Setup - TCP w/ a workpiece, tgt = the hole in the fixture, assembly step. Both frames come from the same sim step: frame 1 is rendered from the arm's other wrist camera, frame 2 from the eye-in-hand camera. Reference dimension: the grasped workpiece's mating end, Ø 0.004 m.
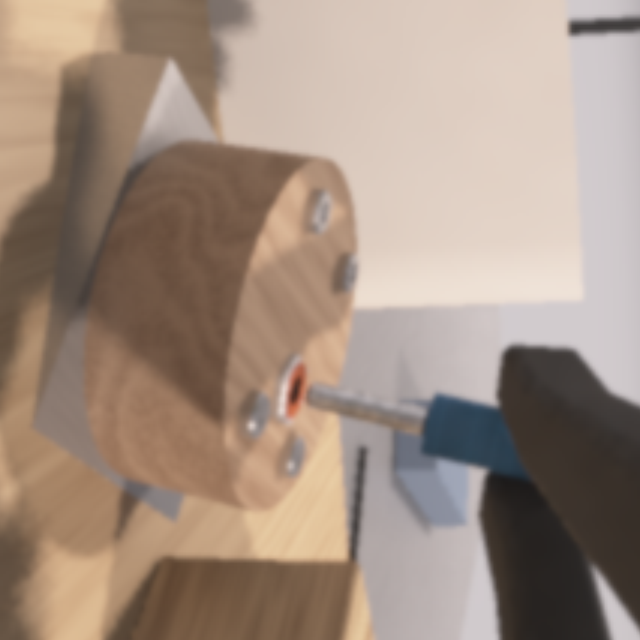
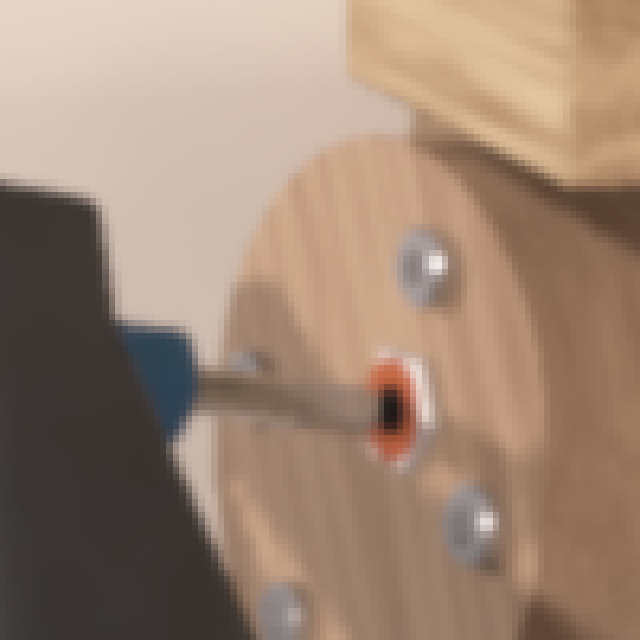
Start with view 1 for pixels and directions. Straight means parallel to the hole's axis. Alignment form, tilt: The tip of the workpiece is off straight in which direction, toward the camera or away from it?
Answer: The tip is off straight by 7° toward the camera.
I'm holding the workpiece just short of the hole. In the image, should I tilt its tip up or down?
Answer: Down
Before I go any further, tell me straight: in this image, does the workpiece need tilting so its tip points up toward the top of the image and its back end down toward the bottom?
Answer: No
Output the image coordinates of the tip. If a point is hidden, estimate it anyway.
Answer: (308, 393)
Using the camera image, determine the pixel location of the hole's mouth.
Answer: (295, 390)
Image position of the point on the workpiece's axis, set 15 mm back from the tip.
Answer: (408, 418)
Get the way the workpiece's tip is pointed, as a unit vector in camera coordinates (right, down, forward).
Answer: [-0.95, -0.22, 0.21]
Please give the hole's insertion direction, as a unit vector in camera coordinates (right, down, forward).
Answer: [-0.93, -0.17, 0.33]
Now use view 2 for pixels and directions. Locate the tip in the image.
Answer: (371, 411)
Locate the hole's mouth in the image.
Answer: (391, 409)
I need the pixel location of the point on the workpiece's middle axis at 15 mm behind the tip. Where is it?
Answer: (206, 391)
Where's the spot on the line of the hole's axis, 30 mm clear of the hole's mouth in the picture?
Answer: (58, 417)
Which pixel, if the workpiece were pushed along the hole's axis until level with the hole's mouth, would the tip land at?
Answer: (392, 410)
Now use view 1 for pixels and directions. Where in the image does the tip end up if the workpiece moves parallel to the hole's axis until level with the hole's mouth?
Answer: (295, 390)
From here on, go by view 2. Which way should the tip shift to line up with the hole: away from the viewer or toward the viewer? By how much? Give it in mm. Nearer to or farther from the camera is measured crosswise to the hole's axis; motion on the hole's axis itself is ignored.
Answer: away, 0.1 mm
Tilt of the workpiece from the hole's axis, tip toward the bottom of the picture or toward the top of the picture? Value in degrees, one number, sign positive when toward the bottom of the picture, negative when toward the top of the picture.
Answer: +7
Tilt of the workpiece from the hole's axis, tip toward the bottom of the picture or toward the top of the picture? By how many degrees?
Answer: down, 7°
